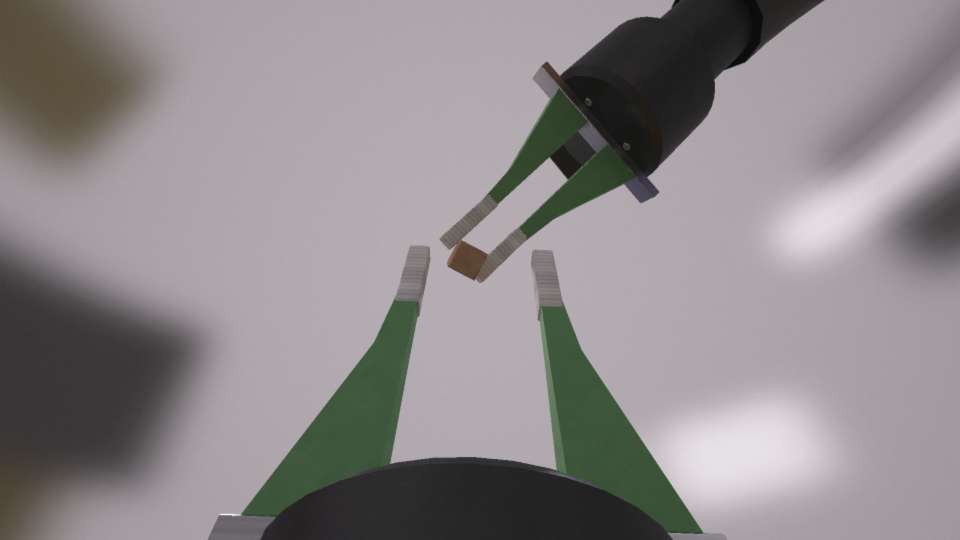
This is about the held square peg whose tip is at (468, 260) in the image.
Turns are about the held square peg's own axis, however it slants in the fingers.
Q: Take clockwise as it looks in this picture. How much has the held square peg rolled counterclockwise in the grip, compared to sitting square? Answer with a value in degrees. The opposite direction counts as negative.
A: 20
